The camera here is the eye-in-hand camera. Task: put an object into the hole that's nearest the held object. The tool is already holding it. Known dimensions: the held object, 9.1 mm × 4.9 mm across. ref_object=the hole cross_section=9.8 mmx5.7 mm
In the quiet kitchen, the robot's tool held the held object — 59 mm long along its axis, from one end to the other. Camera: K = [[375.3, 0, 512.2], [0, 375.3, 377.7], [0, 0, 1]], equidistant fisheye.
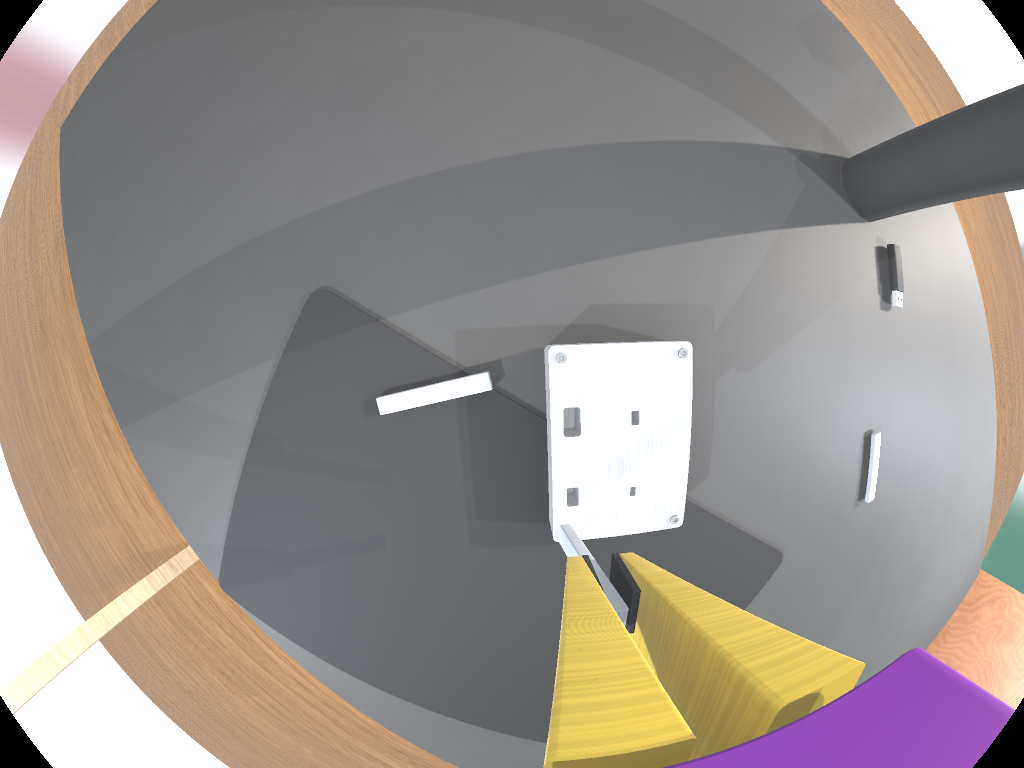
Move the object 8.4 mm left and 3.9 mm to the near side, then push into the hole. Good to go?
No. That move goes the wrong way. Swing the object's tail end 9° left, pivoting on its tip. Turn it 3° counterclockwise, as seen from its tail end. Move the object 8.4 mm right and 3.9 mm to the near side. Then guide it straight in.
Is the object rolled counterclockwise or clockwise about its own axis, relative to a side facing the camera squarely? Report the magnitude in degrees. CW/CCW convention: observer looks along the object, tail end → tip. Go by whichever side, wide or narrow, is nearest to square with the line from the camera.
Clockwise, 29°
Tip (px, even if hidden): [564, 533]
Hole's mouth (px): [572, 497]
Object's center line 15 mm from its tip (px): [575, 550]
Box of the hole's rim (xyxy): [566, 487, 578, 506]
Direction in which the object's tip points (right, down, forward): [-0.16, -0.09, 0.98]
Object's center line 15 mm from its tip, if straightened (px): [569, 551]
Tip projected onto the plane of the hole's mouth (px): [558, 509]
